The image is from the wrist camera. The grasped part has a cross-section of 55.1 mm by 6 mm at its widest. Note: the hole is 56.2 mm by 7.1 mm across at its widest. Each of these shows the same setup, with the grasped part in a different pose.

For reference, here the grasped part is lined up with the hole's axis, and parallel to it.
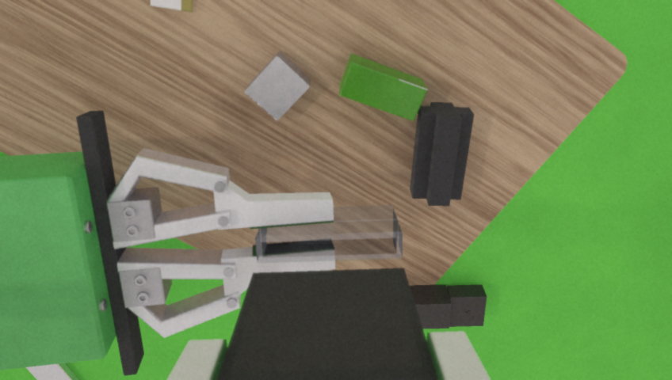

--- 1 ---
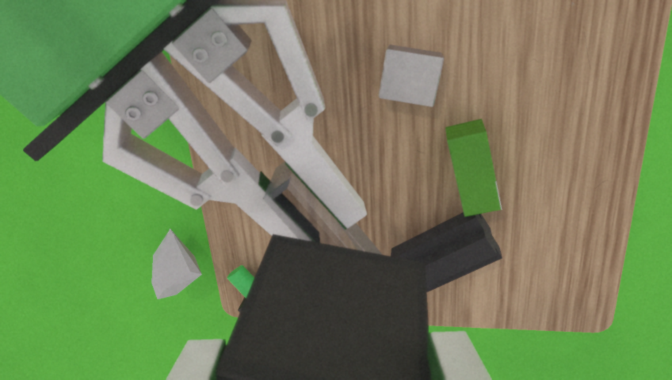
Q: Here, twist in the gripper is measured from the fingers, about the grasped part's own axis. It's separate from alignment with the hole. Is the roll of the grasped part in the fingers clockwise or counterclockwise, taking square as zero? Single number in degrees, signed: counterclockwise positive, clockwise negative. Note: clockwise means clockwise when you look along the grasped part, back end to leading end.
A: -9.8

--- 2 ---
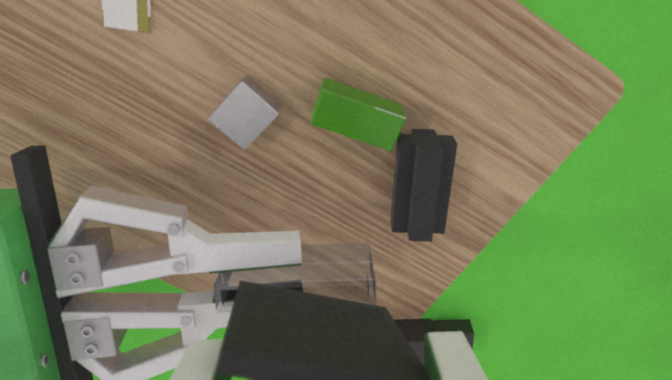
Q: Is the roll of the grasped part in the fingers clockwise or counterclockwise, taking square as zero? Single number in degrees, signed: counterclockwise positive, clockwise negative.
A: -14.6

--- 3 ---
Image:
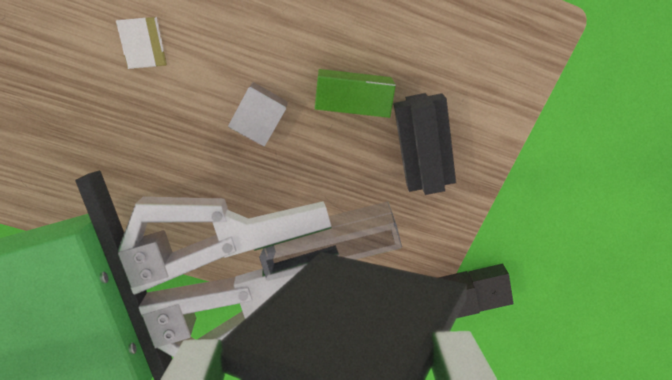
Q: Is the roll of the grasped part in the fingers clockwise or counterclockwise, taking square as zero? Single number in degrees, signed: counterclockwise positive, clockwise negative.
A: 1.5

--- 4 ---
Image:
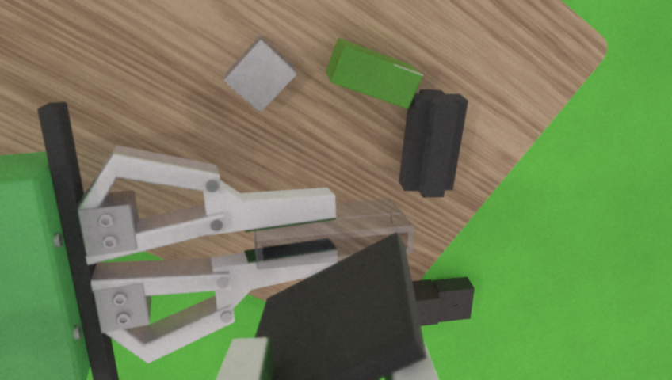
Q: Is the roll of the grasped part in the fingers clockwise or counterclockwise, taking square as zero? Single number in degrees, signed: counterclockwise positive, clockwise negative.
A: 29.0
